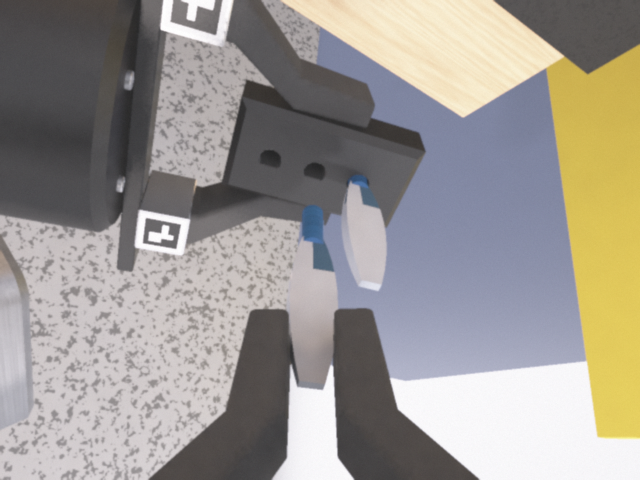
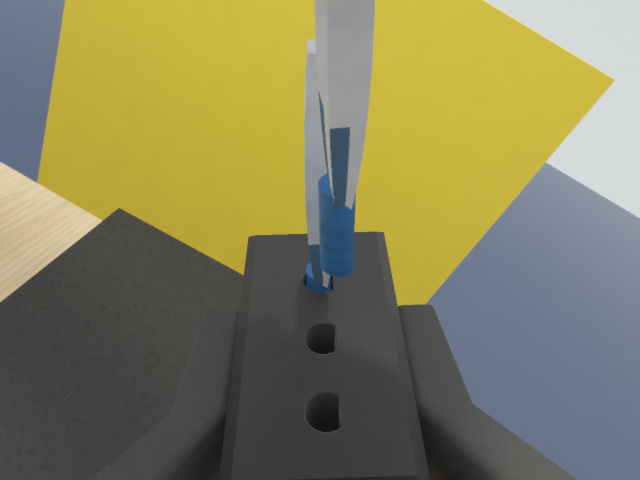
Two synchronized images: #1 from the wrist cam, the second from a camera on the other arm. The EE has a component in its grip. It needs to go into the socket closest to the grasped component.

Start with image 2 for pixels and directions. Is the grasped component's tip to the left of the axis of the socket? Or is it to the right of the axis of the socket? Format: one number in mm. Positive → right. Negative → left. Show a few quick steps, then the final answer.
Tip at (339,264), socket at (323,337)
Gap along the axis ≈ 18.7 mm
Pushed straight in, it lands at (338,335)
Its miss has a component of 15.1 px right
Scale that way ≈ 5.34 px/mm
Offset = 15.1 / 5.34 = 2.8 mm
=> 2.8
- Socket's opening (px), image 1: (314,172)
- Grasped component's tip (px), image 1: (312,213)
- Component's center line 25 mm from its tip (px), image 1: (312,268)
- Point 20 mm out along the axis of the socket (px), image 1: (314,207)
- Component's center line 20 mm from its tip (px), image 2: (340,157)
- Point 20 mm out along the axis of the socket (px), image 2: (321,260)
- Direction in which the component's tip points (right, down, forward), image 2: [0.02, 0.74, 0.67]
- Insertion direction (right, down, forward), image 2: [0.02, 0.74, 0.67]
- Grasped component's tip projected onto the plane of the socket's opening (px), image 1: (312,179)
